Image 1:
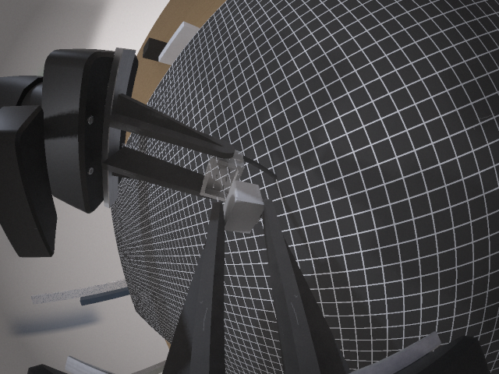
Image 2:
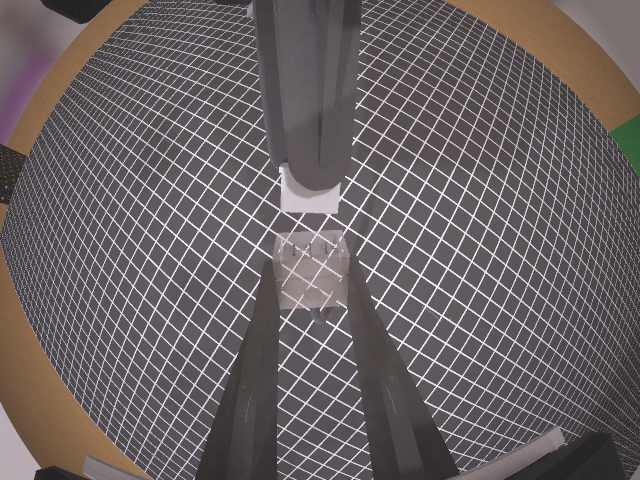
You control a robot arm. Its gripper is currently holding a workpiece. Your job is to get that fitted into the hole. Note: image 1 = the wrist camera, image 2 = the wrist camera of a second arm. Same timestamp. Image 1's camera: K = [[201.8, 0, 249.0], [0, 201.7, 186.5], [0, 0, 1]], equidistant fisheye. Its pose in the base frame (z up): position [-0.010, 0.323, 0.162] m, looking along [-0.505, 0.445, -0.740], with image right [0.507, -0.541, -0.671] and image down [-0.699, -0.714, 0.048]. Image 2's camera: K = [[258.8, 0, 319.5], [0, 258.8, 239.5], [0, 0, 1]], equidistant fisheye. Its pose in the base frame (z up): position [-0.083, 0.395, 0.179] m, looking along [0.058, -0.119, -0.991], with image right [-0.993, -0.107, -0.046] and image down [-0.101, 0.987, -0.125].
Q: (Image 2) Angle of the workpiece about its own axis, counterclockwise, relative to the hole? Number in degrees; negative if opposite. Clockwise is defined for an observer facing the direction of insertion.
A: +1

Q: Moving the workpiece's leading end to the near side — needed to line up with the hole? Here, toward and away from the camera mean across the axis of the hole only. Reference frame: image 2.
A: Yes

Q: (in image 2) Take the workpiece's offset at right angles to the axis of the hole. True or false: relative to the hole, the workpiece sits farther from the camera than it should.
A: True

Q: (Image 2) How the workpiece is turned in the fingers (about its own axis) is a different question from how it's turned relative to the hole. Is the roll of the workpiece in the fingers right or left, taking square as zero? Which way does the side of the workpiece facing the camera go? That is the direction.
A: Left

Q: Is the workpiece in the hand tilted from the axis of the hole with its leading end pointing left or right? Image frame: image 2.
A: Left

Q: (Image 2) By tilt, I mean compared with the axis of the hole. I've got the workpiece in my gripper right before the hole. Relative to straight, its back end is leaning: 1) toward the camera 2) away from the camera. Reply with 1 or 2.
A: 2
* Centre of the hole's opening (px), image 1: x=220, y=181
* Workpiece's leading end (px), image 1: x=240, y=196
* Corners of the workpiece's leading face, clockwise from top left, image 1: x=233, y=179, x=259, y=184, x=246, y=211, x=222, y=207
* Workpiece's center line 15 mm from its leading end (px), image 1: x=243, y=216
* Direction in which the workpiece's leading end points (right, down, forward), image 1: [-0.13, -0.64, 0.75]
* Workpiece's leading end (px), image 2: x=308, y=207
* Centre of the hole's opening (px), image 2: x=310, y=243
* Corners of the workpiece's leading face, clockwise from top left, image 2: x=282, y=201, x=333, y=203, x=338, y=214, x=280, y=212
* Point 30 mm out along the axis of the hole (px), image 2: x=306, y=161
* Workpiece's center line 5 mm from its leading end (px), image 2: x=309, y=195
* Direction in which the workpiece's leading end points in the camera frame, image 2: [-0.07, 0.92, 0.39]
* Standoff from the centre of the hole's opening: 9.2 mm
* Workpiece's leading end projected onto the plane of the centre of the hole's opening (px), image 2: x=309, y=228
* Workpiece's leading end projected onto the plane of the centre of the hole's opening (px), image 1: x=240, y=187

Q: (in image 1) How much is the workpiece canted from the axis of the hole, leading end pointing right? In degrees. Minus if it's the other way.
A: -4

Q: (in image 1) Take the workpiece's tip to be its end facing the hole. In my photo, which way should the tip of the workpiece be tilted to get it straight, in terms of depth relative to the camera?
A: Away from the camera
